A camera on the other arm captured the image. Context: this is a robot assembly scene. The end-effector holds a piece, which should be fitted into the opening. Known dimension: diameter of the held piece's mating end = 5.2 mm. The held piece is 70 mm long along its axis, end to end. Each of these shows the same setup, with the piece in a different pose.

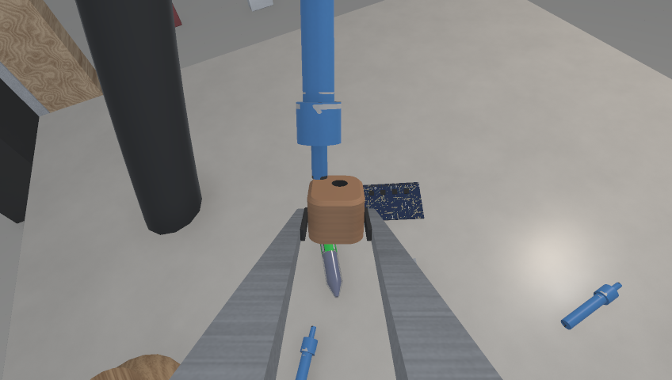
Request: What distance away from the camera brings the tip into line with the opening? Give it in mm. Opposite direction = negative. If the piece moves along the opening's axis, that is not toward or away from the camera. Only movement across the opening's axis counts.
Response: 8
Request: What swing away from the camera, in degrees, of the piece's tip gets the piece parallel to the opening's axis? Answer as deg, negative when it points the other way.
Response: 10
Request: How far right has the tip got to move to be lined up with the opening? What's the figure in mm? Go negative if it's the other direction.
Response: 7
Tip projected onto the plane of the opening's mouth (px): (320, 193)
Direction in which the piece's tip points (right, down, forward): [0.00, 0.96, 0.27]

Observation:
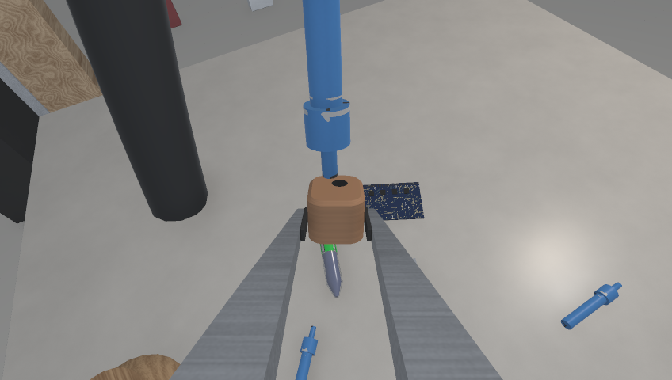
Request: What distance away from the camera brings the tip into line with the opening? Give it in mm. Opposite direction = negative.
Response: 6
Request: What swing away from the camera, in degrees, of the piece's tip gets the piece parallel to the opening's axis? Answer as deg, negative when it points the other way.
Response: -4
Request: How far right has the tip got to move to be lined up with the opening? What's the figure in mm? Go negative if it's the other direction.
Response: 3
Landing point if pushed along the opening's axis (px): (330, 190)
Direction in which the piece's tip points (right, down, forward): [0.04, 0.87, 0.50]

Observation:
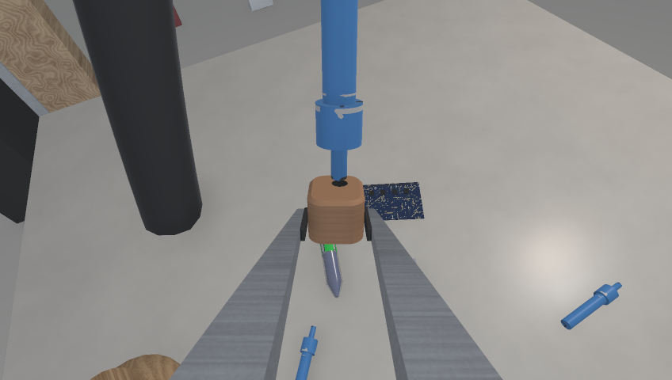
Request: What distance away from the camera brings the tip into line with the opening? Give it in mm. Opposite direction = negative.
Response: 10
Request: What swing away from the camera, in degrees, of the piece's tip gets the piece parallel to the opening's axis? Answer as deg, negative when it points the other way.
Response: 0
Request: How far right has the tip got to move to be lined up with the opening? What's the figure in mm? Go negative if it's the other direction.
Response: 0
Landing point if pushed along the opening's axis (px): (338, 196)
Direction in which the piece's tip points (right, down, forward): [0.00, 0.90, 0.43]

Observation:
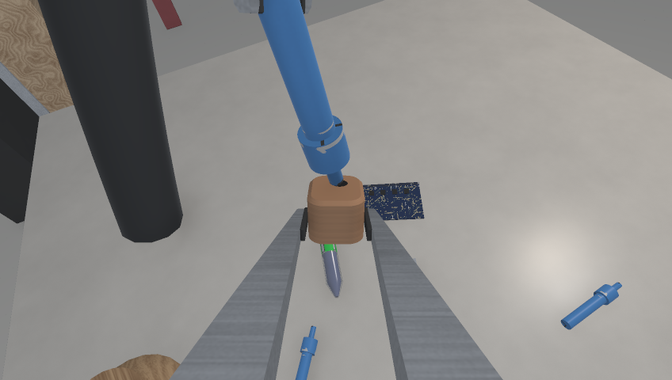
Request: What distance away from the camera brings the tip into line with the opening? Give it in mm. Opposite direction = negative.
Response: 0
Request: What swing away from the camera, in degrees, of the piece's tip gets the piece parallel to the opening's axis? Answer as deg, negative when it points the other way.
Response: -26
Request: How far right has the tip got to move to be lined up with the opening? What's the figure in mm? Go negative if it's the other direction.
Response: 1
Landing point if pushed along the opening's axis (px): (336, 183)
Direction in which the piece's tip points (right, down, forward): [0.21, 0.61, 0.77]

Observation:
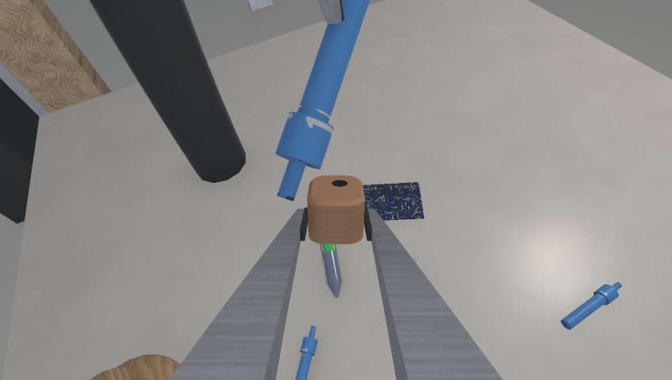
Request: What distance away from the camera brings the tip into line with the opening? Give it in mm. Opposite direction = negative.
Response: 21
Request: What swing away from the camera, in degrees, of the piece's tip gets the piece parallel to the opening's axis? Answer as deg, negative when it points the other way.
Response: 27
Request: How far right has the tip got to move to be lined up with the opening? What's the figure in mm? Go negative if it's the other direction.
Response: 18
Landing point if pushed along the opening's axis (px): (286, 213)
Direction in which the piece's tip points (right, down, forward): [-0.32, 0.95, -0.04]

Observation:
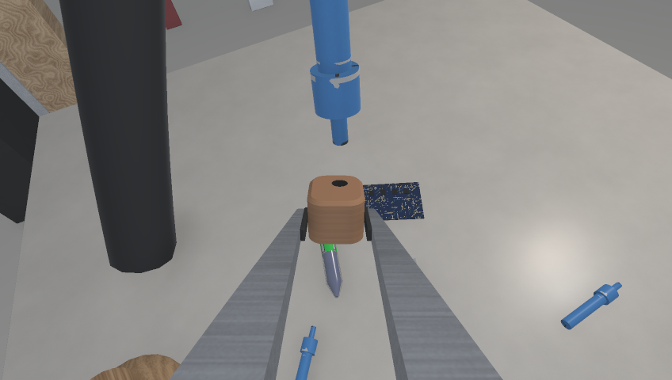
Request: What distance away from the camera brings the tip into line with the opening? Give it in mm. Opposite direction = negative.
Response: 4
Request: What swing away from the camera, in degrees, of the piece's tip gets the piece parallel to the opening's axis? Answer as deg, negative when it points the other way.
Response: -12
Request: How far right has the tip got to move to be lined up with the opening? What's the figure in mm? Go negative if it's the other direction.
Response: 0
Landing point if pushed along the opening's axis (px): (340, 187)
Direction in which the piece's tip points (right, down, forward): [0.08, 0.79, 0.61]
